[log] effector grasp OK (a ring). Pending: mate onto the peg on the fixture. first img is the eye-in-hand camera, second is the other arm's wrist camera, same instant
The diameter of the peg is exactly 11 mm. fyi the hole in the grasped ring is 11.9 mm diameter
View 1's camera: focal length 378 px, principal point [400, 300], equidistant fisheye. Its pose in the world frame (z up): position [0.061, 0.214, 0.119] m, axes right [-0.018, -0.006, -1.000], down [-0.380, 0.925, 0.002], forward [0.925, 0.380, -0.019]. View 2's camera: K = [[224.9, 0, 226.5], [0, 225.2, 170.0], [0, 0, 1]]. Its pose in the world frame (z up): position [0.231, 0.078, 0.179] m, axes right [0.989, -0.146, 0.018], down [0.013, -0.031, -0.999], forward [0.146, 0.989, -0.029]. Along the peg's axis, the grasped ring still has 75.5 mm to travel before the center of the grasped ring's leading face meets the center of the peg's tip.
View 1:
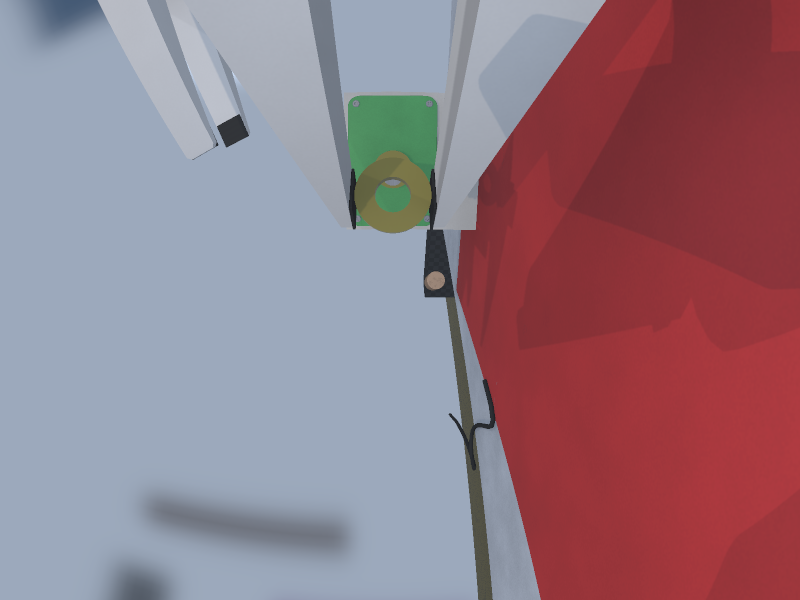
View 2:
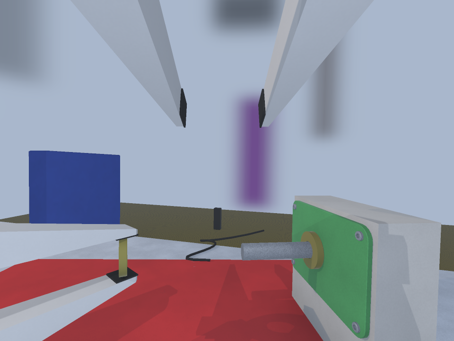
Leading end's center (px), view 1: [392, 196]
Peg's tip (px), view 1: [392, 175]
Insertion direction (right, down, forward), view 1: [-0.02, -0.40, 0.91]
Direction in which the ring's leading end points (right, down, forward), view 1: [-0.02, -0.11, 0.99]
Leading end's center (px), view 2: [127, 254]
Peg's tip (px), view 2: [242, 251]
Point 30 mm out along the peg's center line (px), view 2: [198, 253]
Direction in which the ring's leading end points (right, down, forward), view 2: [0.91, 0.00, 0.41]
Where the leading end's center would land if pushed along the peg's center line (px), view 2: [242, 251]
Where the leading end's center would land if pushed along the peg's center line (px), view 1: [392, 176]
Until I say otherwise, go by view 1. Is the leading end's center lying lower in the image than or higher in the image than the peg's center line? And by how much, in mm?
Lower, 0.7 mm
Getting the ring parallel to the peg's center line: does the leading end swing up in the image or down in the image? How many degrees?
Up, 17°
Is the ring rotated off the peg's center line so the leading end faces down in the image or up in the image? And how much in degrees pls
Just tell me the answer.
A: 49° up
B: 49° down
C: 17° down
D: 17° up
C
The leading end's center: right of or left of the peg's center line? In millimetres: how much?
0.0 mm
